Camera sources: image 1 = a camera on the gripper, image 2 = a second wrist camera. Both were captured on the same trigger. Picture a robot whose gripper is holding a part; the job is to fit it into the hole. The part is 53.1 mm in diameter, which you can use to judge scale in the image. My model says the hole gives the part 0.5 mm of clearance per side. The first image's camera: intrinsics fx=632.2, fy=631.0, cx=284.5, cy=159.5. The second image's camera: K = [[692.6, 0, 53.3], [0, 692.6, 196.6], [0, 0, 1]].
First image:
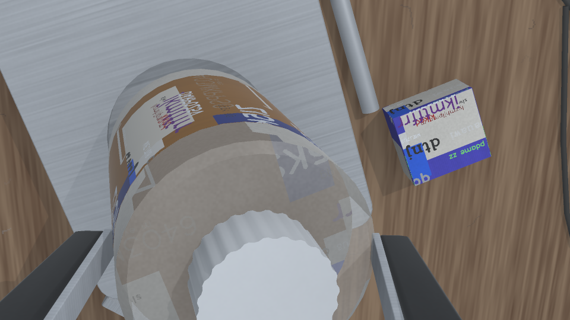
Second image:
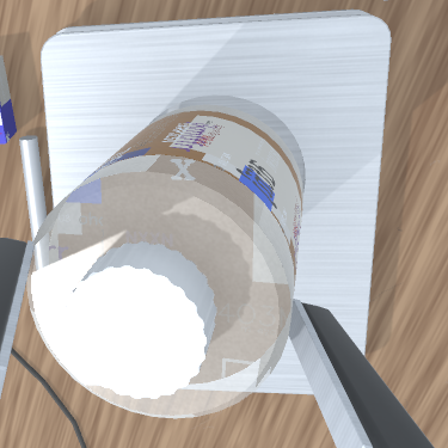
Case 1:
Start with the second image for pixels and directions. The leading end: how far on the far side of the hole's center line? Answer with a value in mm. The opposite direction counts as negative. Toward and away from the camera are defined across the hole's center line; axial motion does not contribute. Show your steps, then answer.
The second image: leading end at (207, 193), hole at (213, 181)
The first image: leading end at (197, 153), hole at (192, 141)
Let g be the gap along the axis, d the offset away from the second image's camera, and s the offset to the right in the second image
s ≈ -2.0 mm
In the second image it looks 3.3 mm out along the axis: 0.33 g + 0.94 d + 0.01 s = 3.3
In the first image it looks 3.5 mm out along the axis: 0.3 g - 0.83 d + 0.48 s = 3.5
Solving: g = 12.5 mm, d = -0.9 mm
So: -0.9

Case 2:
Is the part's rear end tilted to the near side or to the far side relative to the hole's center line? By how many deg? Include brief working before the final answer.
Leading end at (207, 193)
50 mm back along its center line: (173, 256)
If it were straight, that would be at (212, 268)
The difference has a component of 13.1 px to the near side
At about 3.99 px/mm, that's 13.1 / 3.99 = 3.3 mm
Its rear end leans asin(3.3 / 50) = 4° that way, so its leading end points to the far side
So: near side, 4°

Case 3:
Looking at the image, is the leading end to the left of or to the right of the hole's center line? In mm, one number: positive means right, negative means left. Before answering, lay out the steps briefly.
Leading end at (207, 193), hole at (213, 181)
Gap along the axis ≈ 12.6 mm
Pushed straight in, it lands at (206, 179)
Its miss has a component of 6.7 px left
Scale that way ≈ 3.31 px/mm
Offset = 6.7 / 3.31 = 2.0 mm
So: -2.0

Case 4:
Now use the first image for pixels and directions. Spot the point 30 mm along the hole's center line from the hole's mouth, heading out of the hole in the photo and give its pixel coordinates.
(187, 172)

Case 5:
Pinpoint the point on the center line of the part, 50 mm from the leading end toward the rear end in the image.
(229, 218)

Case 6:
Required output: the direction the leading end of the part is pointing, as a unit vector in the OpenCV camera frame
[-0.27, -0.32, 0.91]

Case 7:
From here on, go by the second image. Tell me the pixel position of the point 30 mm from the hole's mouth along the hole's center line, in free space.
(216, 217)

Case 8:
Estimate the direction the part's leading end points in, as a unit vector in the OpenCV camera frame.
[0.35, -0.29, 0.89]

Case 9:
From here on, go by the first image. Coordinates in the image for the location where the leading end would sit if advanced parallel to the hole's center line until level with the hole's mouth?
(199, 141)
